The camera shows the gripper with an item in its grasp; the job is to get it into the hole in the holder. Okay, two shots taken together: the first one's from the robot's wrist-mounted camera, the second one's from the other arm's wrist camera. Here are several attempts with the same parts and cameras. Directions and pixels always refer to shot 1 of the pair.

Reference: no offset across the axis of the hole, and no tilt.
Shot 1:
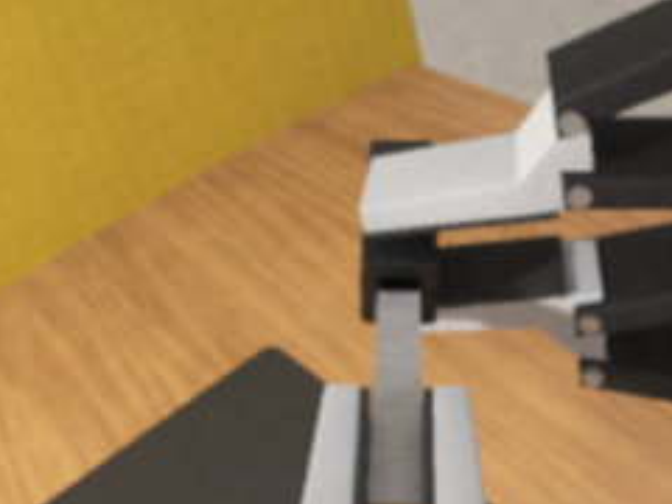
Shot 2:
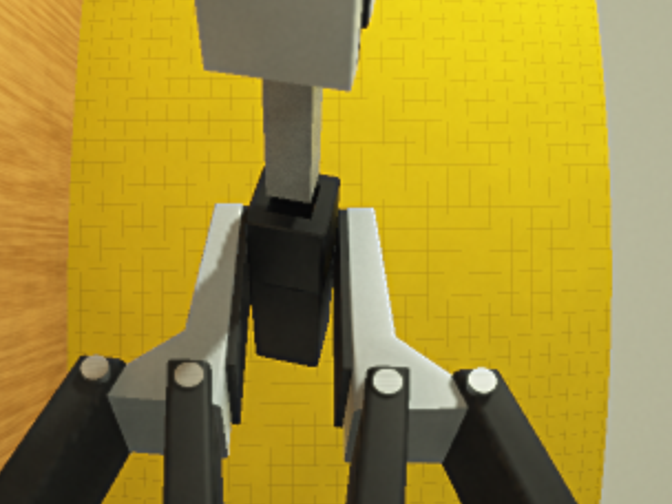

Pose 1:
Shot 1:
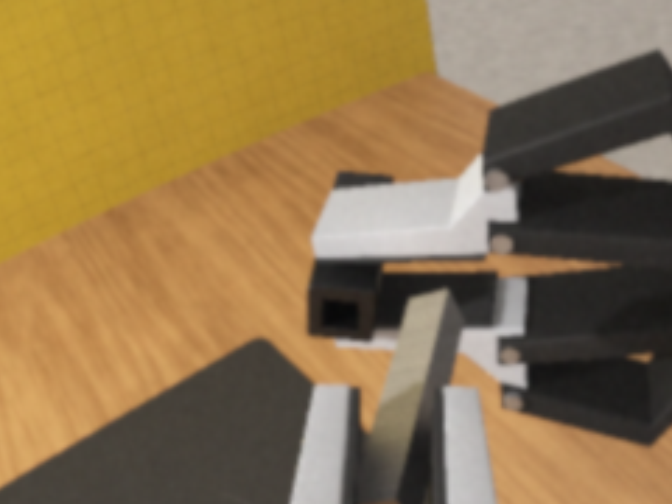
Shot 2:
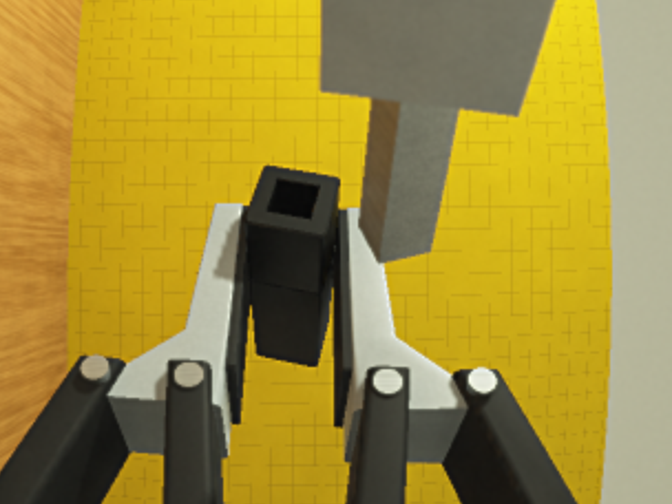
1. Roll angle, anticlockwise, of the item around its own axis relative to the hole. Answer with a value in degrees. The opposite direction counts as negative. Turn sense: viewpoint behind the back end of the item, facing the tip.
+30
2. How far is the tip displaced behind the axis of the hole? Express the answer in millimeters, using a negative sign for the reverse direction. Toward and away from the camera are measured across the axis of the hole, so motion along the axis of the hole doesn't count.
-20.2
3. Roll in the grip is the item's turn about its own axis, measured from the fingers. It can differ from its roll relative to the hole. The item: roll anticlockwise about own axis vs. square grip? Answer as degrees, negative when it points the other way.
+27
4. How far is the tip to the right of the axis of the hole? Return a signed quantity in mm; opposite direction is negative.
+19.4
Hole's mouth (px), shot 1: x=340, y=315
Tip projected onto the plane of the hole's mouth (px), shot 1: x=440, y=253

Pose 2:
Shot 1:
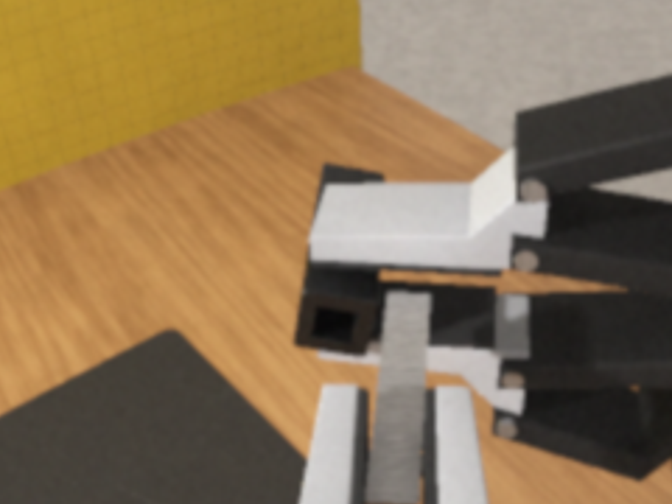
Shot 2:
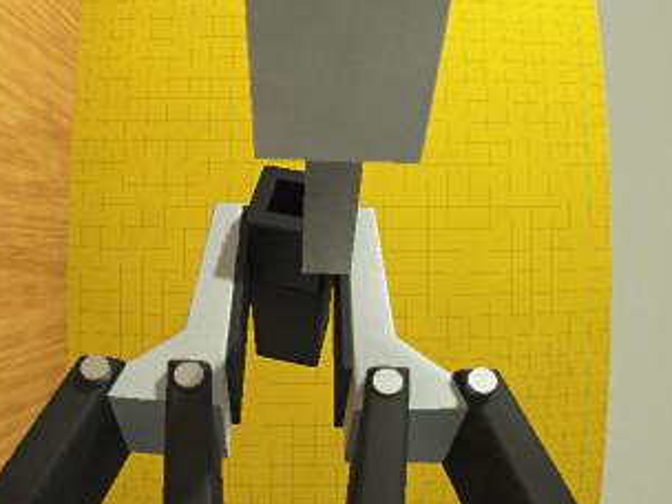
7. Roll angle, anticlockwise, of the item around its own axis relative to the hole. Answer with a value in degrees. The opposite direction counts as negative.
+11
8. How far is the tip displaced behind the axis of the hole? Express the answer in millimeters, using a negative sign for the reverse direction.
-6.9
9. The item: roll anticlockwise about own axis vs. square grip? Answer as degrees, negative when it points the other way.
0
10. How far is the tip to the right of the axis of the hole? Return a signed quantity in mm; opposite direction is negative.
+14.1
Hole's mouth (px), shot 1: x=334, y=325
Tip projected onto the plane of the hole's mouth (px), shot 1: x=408, y=302

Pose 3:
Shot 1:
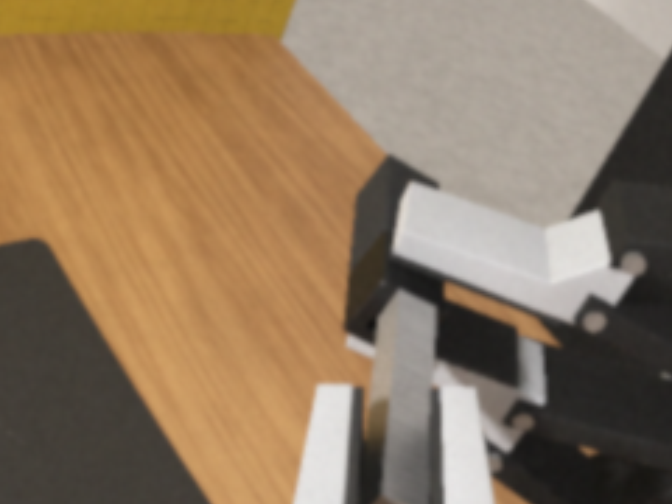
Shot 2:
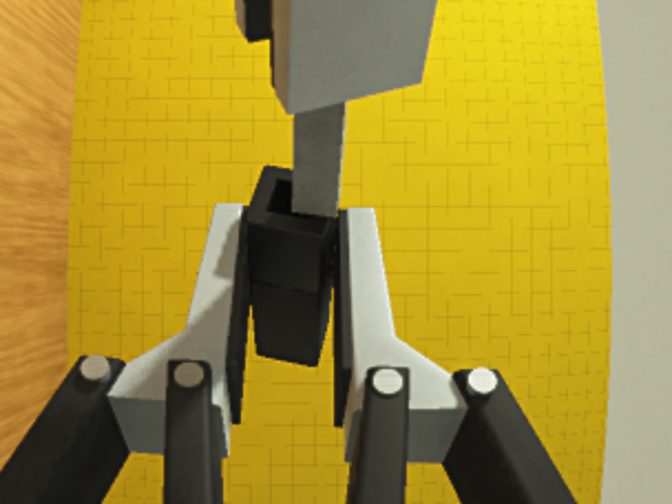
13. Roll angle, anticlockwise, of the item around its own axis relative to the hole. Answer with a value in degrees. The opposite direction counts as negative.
+4
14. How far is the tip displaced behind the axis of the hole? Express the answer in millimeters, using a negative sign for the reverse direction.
-3.8
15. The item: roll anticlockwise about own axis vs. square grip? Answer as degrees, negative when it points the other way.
-30
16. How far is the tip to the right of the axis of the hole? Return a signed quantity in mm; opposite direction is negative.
+2.4
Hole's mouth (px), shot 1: x=394, y=324
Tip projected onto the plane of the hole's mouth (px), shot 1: x=407, y=309

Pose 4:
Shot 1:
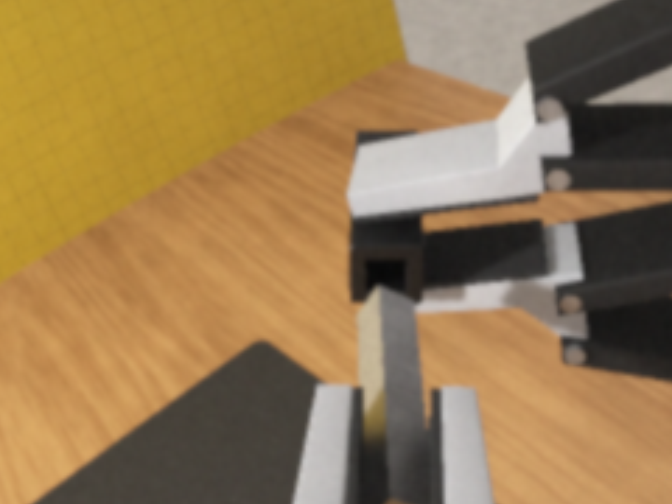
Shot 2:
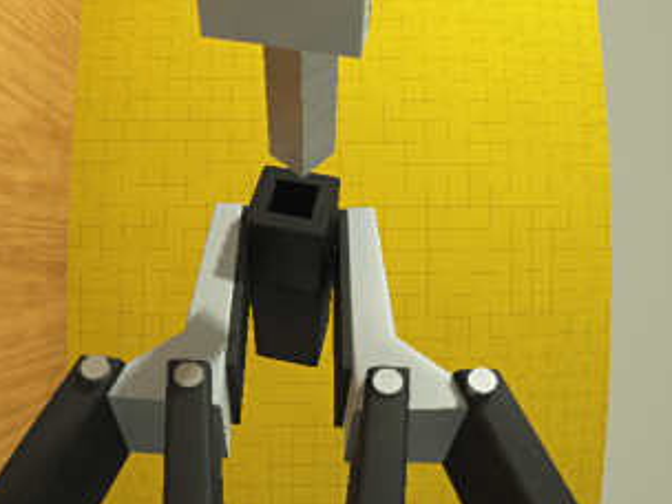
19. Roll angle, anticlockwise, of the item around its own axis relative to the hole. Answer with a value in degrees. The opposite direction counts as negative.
-31
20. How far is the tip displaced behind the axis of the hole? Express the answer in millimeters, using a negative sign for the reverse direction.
-1.5
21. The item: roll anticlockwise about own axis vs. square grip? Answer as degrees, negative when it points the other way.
-31
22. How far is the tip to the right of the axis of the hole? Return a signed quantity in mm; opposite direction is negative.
0.0
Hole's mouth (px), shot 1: x=386, y=276
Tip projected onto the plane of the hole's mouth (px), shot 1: x=386, y=270
